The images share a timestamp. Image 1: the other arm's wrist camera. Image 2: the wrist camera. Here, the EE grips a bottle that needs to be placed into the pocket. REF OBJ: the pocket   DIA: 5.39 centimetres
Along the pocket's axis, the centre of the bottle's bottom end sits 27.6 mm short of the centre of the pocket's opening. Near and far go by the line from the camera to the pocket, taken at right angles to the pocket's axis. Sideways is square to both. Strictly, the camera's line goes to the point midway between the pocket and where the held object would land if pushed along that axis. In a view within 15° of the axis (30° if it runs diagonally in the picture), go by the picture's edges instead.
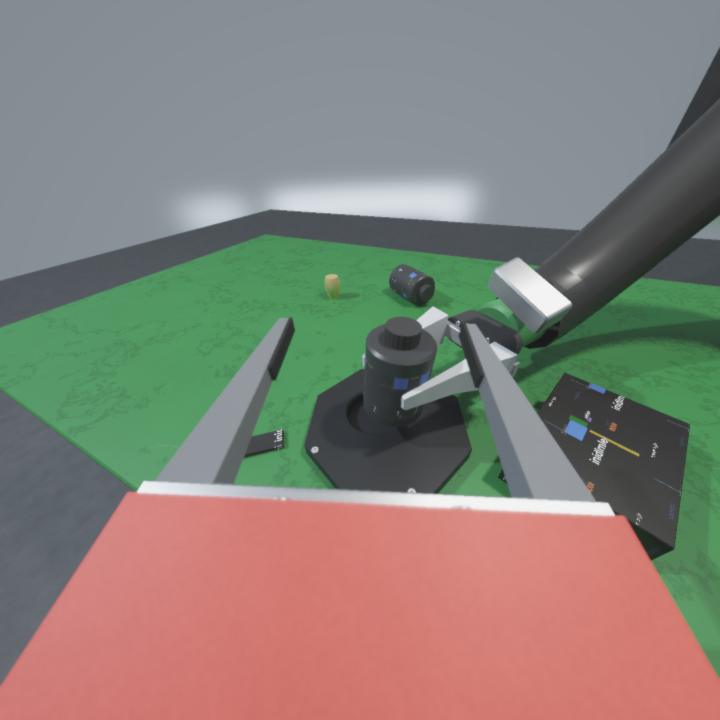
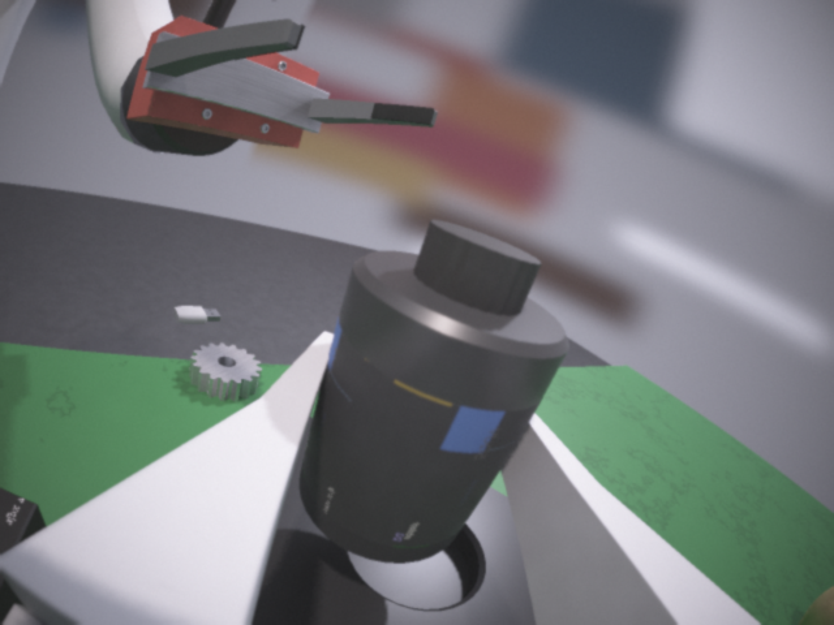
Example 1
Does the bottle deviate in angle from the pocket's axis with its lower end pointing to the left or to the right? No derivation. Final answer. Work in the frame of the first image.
Left
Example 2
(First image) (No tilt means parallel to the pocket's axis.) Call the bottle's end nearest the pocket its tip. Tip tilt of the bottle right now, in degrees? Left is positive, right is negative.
+4.1°
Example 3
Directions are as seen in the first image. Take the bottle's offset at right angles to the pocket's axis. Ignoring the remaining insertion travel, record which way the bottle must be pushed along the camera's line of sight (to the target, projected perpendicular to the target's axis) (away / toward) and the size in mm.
Away, 16.3 mm
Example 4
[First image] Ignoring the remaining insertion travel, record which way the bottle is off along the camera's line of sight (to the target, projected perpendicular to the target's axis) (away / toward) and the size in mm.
Toward, 16.3 mm
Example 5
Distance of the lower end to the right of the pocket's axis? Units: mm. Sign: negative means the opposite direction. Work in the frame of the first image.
16.9
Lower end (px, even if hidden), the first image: (392, 404)
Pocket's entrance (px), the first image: (374, 410)
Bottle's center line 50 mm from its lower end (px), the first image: (398, 361)
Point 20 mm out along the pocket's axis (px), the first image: (374, 396)
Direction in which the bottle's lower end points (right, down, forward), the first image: [-0.04, 0.78, 0.63]
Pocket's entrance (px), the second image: (417, 546)
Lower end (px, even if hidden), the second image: (381, 496)
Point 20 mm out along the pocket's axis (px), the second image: (438, 514)
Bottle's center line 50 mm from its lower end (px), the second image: (438, 363)
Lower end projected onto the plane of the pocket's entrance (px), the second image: (357, 544)
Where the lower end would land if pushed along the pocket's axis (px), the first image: (391, 423)
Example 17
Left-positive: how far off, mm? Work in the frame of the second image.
19.2 mm
